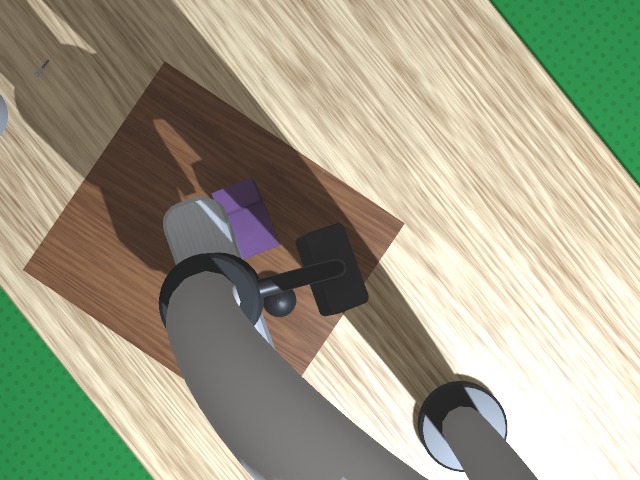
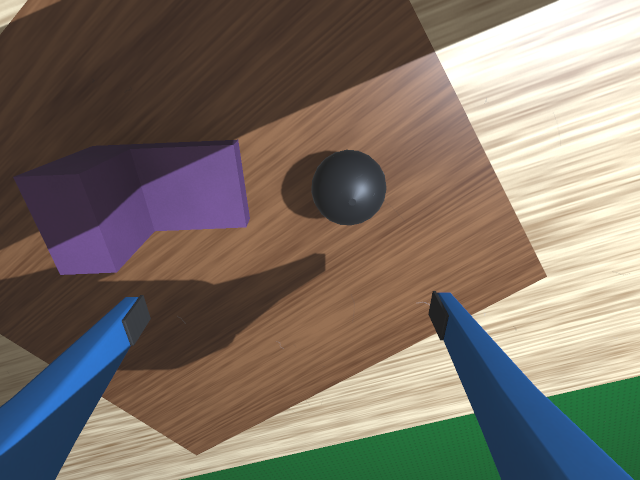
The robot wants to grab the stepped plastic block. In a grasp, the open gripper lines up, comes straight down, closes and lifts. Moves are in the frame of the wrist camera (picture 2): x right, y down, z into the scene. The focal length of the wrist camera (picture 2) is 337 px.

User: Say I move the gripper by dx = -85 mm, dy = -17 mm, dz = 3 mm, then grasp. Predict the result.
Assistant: The fingers miss it, and close on air.

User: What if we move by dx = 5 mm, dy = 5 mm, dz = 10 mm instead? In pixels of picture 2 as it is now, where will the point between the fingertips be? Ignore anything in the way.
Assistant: [304, 312]
